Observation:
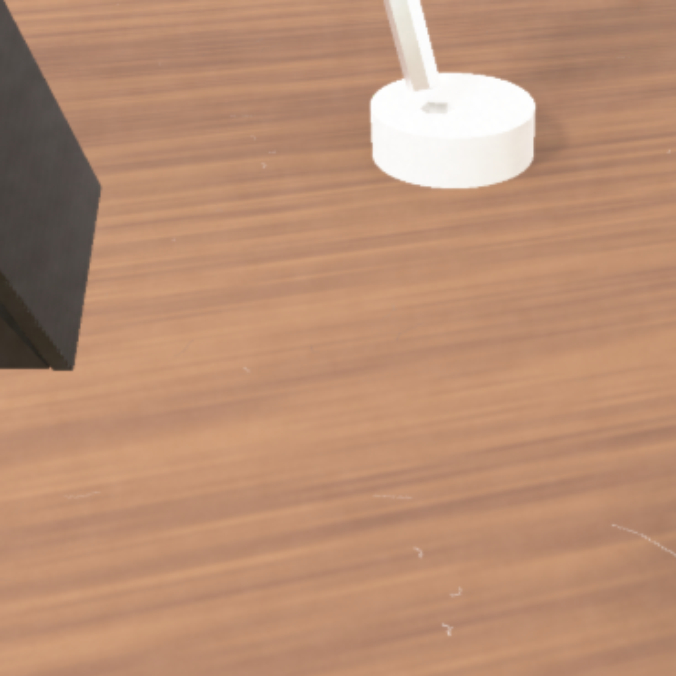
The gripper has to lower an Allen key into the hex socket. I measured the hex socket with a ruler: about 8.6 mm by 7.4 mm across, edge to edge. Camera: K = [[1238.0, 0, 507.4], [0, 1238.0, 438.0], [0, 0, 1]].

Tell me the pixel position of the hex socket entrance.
(436, 107)
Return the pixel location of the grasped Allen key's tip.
(424, 88)
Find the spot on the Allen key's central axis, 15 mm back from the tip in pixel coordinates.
(407, 25)
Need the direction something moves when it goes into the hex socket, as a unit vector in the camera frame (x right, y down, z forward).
[-0.02, 0.80, 0.60]
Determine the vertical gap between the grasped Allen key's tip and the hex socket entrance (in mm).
5 mm
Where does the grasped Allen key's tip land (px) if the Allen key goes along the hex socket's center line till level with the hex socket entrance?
(424, 108)
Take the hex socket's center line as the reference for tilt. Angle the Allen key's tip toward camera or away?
away
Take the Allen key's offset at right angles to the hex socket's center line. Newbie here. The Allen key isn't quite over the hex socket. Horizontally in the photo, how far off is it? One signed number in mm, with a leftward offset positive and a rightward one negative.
+3 mm
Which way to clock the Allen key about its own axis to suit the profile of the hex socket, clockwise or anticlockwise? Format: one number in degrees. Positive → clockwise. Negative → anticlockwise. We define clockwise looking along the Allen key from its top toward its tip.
1
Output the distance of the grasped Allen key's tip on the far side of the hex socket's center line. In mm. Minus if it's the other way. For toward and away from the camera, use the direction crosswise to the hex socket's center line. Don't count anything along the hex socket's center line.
-1
